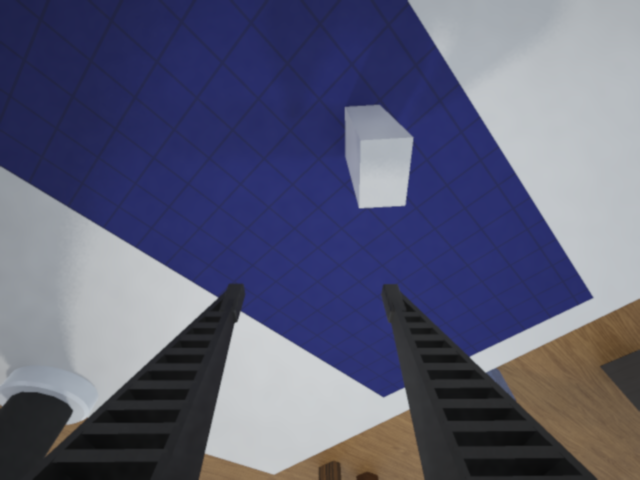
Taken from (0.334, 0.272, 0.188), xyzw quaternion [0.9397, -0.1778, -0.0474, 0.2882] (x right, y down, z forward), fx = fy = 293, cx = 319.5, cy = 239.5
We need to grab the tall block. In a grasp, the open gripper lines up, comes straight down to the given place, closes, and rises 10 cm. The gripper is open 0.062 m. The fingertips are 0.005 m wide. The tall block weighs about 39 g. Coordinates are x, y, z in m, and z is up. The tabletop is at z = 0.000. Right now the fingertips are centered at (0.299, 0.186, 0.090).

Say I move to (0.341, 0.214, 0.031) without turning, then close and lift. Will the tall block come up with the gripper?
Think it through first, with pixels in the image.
Open fingertips: (310, 156) and (424, 157)
Their height above the table: 0.031 m
Way in: clear.
The fingers overlap it by 0.041 m from their tips.
Width at the pads: 0.020 m
Once gripped, the pads press on it head-on.
Weight: about 39 g
Center of mass: (370, 149), 0.005 m horizontally from the middle of where it's gripped
The pads can hold that.
Answer: Yes.

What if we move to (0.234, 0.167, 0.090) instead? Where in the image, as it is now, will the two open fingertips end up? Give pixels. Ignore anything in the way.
(153, 346) and (271, 346)

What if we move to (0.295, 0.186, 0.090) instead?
(238, 291) and (374, 291)

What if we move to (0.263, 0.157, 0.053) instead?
(230, 294) and (327, 294)

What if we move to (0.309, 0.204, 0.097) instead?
(241, 261) and (398, 262)

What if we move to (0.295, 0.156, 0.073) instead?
(271, 305) and (382, 305)

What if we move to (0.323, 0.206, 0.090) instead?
(274, 237) and (428, 238)

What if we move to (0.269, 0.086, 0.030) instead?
(287, 330) and (362, 330)
